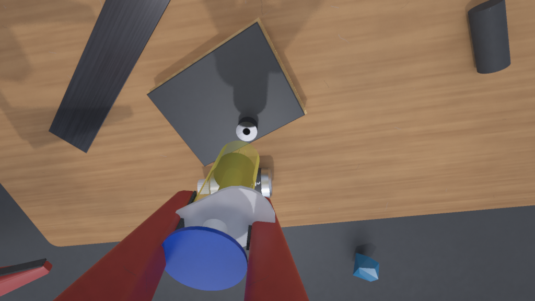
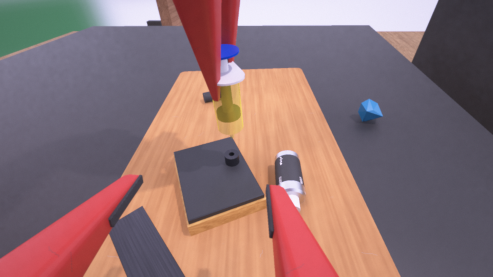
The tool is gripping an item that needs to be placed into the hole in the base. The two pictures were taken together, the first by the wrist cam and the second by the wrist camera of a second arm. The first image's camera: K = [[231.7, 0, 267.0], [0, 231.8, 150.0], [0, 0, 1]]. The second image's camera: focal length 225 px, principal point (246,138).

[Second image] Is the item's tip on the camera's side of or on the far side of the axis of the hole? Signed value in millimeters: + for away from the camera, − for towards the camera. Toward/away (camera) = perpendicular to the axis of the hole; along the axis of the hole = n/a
-0.8

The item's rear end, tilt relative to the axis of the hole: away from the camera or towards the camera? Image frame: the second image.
Towards

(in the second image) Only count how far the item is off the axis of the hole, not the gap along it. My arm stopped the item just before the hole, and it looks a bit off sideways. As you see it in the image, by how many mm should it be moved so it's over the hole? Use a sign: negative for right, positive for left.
+2.4 mm

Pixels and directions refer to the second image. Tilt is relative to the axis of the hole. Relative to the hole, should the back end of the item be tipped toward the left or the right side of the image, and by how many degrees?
Toward the right side, 2 degrees

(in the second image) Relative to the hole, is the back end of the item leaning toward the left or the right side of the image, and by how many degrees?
Toward the left side, 2 degrees

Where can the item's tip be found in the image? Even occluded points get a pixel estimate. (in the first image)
(242,149)

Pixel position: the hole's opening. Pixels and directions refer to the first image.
(246,131)

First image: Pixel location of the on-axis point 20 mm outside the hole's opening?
(243,143)

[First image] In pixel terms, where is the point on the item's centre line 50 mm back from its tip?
(226,197)

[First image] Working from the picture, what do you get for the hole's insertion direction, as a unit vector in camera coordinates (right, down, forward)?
[0.02, -0.47, 0.88]

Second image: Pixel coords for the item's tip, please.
(232,137)

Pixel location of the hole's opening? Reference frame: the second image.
(231,154)

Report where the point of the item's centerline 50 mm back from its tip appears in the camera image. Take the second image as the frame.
(225,92)

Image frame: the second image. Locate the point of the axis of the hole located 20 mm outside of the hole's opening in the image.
(230,139)

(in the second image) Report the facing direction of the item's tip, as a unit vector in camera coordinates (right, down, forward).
[0.07, 0.75, 0.66]

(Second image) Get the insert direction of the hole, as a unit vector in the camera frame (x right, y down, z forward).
[0.04, 0.78, 0.63]

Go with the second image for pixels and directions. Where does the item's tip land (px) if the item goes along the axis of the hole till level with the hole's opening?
(233,154)

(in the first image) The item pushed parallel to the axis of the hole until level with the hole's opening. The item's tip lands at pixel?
(246,134)
